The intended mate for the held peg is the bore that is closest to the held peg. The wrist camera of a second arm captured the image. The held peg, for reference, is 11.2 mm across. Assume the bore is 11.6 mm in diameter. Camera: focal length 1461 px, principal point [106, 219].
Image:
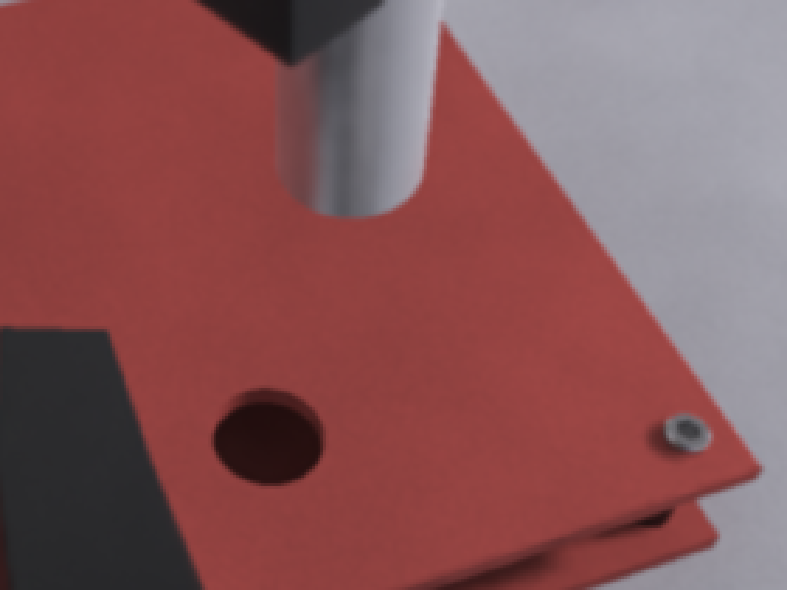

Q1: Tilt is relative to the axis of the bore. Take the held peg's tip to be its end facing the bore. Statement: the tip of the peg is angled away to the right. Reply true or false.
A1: true

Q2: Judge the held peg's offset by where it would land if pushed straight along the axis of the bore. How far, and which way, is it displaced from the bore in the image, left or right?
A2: 4 mm right

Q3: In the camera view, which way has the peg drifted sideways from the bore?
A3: To the right

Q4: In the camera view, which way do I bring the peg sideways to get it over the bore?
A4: To the left

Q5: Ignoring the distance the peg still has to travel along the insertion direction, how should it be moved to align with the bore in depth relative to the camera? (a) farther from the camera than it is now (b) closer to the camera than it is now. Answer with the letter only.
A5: a

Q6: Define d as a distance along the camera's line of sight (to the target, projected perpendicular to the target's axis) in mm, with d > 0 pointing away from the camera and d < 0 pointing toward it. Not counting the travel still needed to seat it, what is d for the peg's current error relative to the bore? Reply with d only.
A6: -3

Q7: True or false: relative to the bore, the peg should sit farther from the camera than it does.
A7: True
